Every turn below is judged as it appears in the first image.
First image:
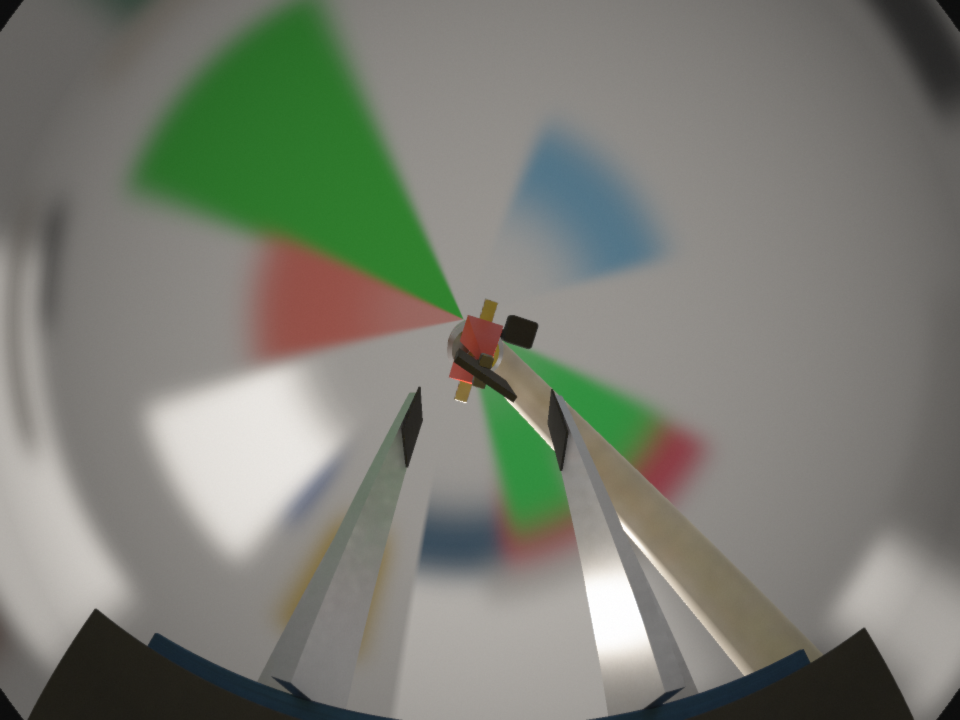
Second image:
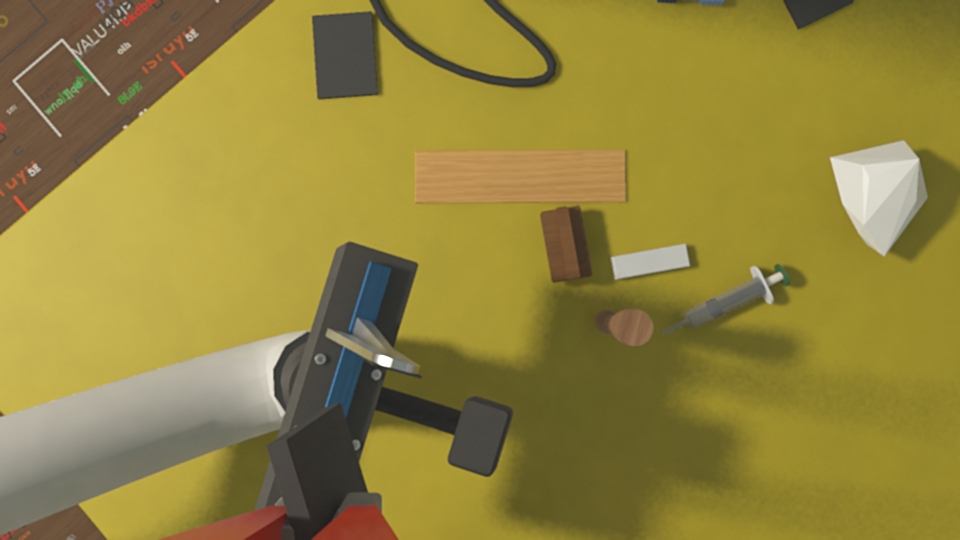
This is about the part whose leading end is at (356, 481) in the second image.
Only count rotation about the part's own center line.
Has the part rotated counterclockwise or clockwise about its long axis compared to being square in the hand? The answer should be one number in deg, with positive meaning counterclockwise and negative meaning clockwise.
-18
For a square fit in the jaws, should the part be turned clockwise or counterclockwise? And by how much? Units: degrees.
counterclockwise, 18°
